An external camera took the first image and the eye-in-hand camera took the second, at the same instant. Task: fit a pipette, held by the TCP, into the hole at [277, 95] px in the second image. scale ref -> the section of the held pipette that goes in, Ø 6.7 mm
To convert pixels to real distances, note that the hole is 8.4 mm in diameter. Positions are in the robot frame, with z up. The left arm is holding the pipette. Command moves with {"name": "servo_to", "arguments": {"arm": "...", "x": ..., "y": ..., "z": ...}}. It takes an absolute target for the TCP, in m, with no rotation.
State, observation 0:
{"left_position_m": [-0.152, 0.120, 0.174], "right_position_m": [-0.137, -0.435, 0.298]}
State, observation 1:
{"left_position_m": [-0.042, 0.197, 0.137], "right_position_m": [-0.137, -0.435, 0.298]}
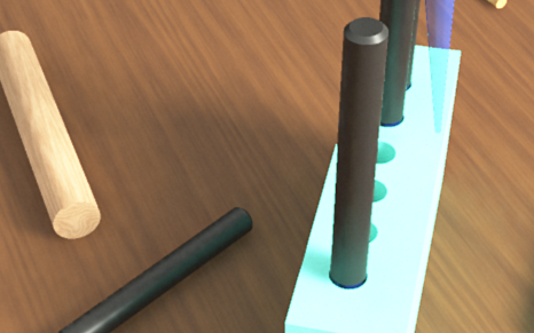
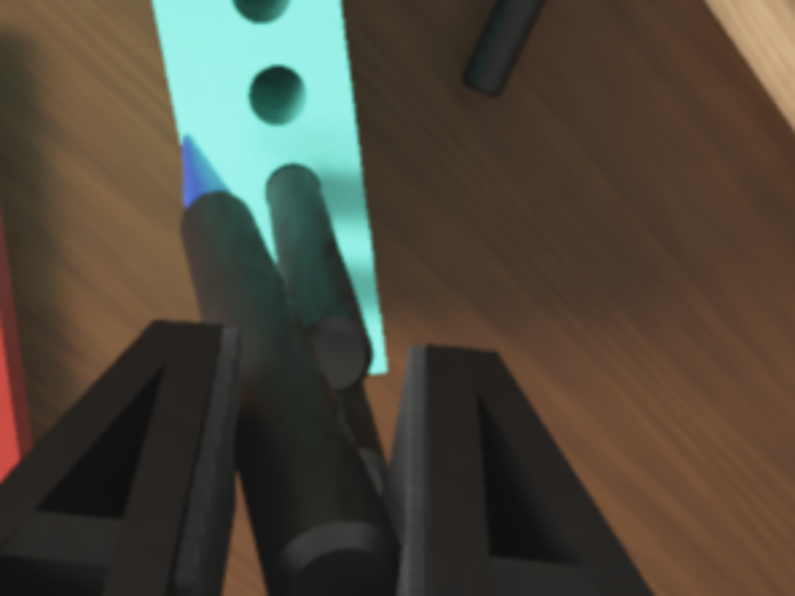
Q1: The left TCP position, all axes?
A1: [-0.042, 0.197, 0.137]
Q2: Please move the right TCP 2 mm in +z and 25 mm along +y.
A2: {"name": "servo_to", "arguments": {"arm": "right", "x": -0.137, "y": -0.410, "z": 0.300}}
